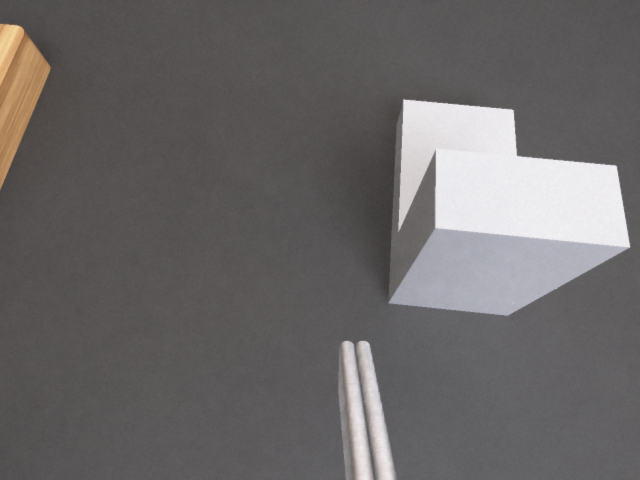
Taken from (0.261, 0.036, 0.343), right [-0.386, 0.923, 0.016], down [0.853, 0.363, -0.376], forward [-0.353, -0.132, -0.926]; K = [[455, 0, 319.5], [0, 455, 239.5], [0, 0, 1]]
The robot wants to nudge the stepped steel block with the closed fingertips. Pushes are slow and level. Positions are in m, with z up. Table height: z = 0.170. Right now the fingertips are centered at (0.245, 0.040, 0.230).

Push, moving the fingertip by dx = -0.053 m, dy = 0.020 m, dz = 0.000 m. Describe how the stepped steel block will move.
It slides along with almost no turn.

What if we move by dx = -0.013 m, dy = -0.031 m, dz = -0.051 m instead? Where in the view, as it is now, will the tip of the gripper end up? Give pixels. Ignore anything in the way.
(273, 315)

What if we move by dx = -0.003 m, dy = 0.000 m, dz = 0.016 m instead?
(366, 345)
